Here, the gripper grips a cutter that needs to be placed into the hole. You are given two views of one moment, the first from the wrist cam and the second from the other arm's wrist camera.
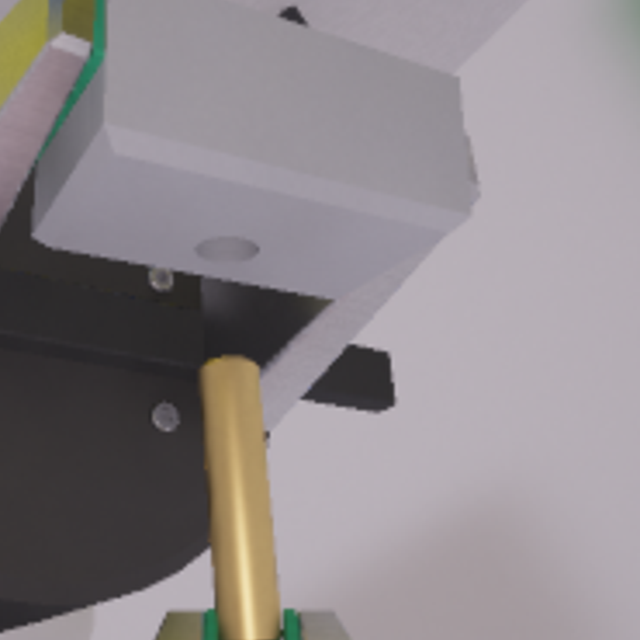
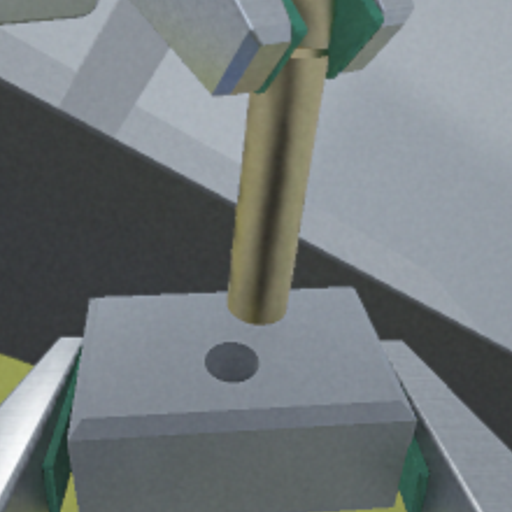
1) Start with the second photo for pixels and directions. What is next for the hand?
Tilt the cutter's tail end 3.4 degrees left and 2.3 degrees closer to the camera, pivoting on its leading end. Shift the cutter 2.5 mm left and 3.4 mm farther from the camera. Then slide it straight in.

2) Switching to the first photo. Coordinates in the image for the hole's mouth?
(227, 250)

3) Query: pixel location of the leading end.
(227, 363)

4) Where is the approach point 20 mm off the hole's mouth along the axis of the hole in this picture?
(228, 433)

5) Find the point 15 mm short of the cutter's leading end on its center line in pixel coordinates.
(239, 502)

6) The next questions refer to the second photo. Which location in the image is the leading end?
(255, 309)

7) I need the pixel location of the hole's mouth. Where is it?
(231, 361)

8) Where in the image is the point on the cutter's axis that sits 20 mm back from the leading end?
(279, 140)

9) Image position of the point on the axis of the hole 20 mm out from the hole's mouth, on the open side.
(237, 225)

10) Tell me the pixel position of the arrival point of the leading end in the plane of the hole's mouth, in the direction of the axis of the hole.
(251, 384)

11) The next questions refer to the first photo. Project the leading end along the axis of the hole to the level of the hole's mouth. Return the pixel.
(227, 266)

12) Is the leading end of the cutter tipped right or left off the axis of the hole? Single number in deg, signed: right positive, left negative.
-4.1

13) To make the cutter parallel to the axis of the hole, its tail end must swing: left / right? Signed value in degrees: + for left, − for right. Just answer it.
4.1
